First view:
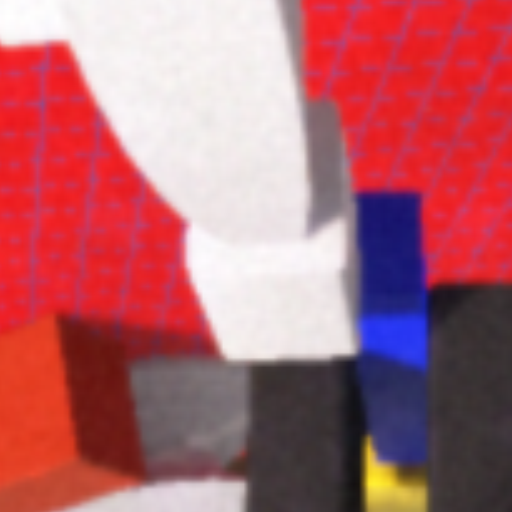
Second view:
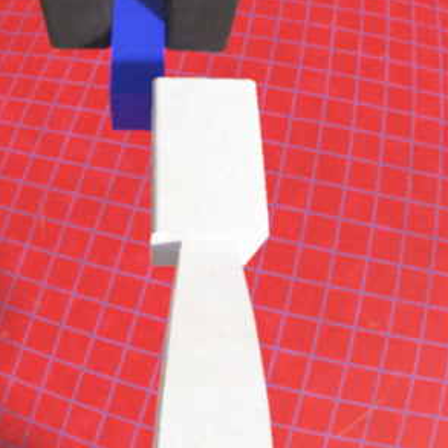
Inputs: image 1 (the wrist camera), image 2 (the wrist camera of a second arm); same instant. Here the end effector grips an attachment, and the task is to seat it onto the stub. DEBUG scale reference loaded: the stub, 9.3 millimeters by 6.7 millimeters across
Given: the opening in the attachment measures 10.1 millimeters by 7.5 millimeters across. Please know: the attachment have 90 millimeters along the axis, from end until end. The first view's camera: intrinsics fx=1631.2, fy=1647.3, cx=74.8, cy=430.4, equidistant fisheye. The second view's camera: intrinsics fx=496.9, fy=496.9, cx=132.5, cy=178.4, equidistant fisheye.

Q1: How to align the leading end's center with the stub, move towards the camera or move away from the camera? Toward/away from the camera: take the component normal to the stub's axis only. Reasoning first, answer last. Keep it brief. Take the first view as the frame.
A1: The first view: leading end at x=291, y=279, stub at x=381, y=241
The second view: leading end at x=198, y=109, stub at x=136, y=113
Let g be the gap along the axis, d the offset away from the first view's camera, and s the offset to the right in the first view
s ≈ -8.0 mm
In the first view it looks -2.1 mm out along the axis: 0.41 g + 0.91 d + 0.06 s = -2.1
In the second view it looks -0.7 mm out along the axis: 0.86 g + 0.5 d + 0.09 s = -0.7
Solving: g = 1.4 mm, d = -2.4 mm
=> Away

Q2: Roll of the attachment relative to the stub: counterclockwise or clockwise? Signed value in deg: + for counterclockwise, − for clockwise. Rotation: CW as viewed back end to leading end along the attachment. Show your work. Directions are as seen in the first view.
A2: Across its leading end, its midline runs from x=224, y=283 to x=358, y=276
Matched to the stub, that would run from x=224, y=282 to x=358, y=277
So it's rolled about 1° counterclockwise
=> 1

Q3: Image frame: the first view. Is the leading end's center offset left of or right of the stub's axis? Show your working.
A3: Leading end at x=291, y=279, stub at x=381, y=241
Gap along the axis ≈ 1.5 mm
Pushed straight on, it lands at x=293, y=286
Its miss has a component of 95.8 px left
Scale that way ≈ 11.98 px/mm
Offset = 95.8 / 11.98 = 8.0 mm
=> Left
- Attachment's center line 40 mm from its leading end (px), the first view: x=218, y=21
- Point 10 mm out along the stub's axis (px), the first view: x=374, y=188
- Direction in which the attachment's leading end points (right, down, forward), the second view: [0.02, -0.92, 0.39]
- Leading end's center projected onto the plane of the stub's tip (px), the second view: x=198, y=99
